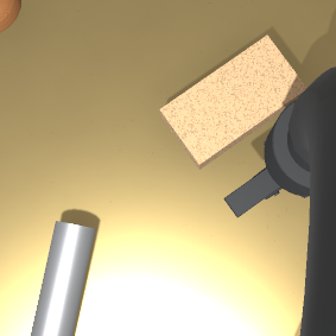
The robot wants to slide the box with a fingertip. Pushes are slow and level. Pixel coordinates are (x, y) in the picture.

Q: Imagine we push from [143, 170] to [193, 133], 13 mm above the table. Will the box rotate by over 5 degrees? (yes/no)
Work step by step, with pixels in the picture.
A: In the picture, it goes mostly right.
The center of mass is at [232, 103].
The push's line passes through the center of mass.
Pushing right, through the center of mass, slides it with almost no turn.
Answer: no
